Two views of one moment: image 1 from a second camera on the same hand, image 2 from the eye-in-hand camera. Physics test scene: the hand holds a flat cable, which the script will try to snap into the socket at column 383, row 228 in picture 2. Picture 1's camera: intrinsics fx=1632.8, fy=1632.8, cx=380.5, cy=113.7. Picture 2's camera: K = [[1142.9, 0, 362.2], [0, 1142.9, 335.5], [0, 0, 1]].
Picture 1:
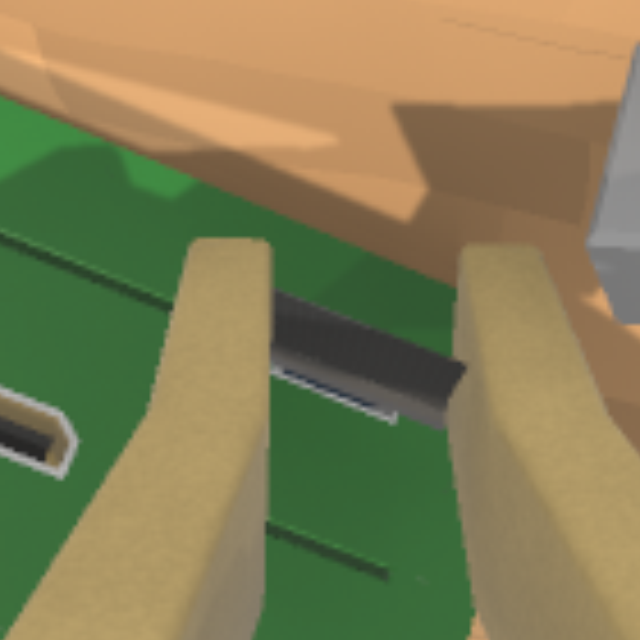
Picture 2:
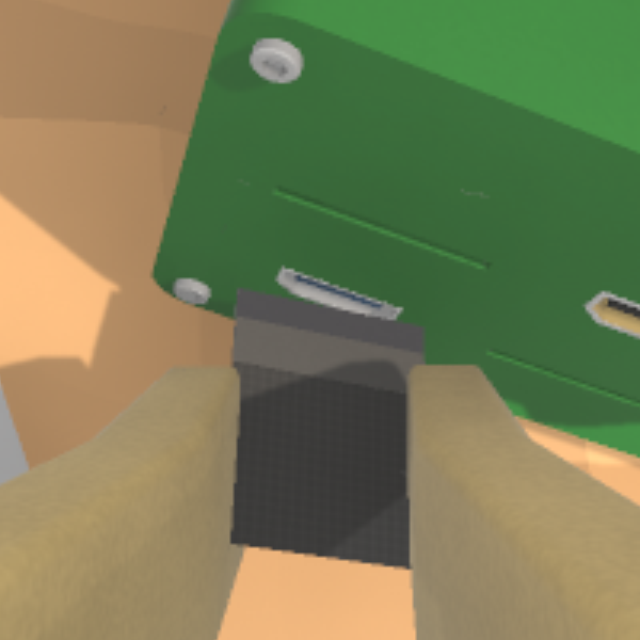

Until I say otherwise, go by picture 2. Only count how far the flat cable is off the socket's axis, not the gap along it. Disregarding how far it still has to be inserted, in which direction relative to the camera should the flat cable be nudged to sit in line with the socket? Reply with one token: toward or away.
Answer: toward
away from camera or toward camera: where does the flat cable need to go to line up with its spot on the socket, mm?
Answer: toward camera, 16 mm
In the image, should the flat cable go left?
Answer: No
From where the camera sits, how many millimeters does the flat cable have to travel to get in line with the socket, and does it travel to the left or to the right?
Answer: 3 mm, to the right
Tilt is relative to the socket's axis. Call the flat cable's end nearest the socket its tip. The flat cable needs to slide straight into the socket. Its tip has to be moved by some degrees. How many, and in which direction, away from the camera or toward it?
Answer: 10 degrees, toward the camera.
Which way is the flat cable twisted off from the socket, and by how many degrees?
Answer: Clockwise, 3°
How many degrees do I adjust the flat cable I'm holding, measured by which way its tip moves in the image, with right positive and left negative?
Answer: 12°
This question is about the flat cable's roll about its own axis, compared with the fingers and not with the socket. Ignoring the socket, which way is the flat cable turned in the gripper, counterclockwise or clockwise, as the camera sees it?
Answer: It's turned clockwise in the gripper.
